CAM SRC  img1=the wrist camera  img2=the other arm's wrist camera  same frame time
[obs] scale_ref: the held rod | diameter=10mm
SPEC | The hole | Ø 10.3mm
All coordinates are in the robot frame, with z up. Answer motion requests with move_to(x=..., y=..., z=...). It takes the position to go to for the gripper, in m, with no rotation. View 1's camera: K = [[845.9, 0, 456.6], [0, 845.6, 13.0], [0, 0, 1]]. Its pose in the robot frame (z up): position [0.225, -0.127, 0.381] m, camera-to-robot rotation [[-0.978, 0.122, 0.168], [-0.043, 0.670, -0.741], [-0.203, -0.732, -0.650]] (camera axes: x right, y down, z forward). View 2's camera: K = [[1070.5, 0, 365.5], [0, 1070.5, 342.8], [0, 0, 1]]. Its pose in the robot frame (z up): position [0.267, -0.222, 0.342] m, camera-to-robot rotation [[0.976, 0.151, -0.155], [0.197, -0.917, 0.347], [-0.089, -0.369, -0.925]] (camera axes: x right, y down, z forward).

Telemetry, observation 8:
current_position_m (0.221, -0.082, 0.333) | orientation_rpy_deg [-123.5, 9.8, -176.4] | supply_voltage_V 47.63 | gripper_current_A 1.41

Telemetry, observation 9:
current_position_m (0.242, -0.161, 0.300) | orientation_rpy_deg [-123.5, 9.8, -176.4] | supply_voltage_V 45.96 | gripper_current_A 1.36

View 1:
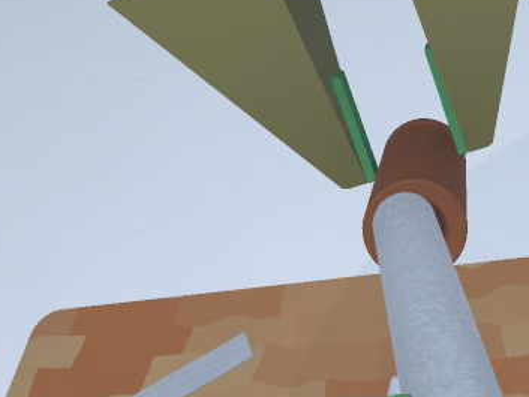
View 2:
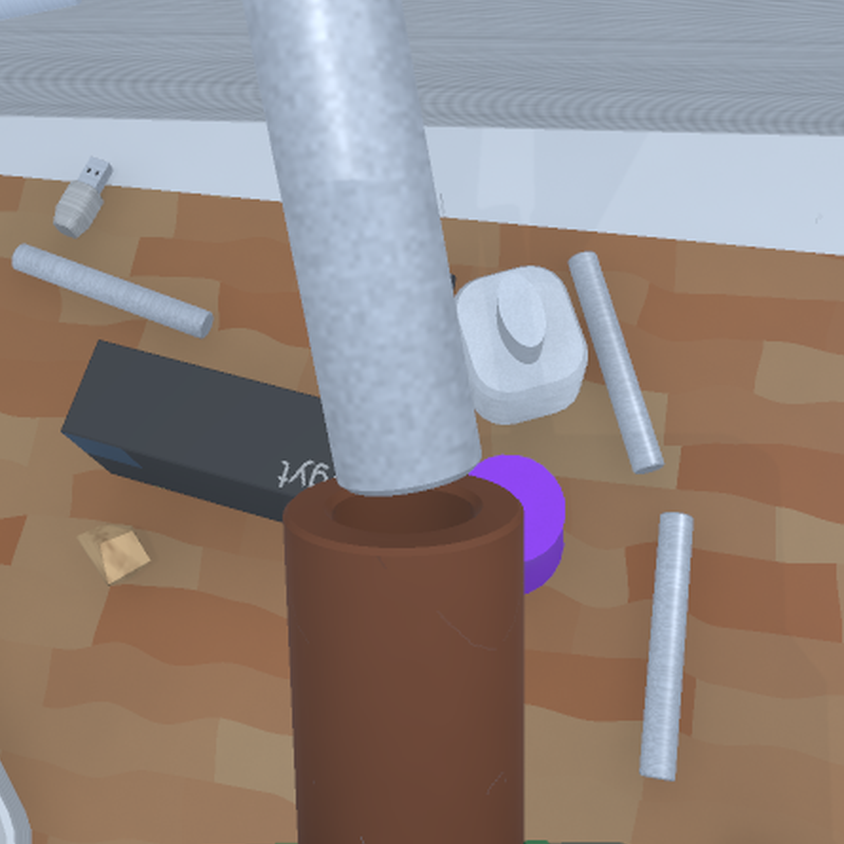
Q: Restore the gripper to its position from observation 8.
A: move_to(x=0.221, y=-0.082, z=0.333)
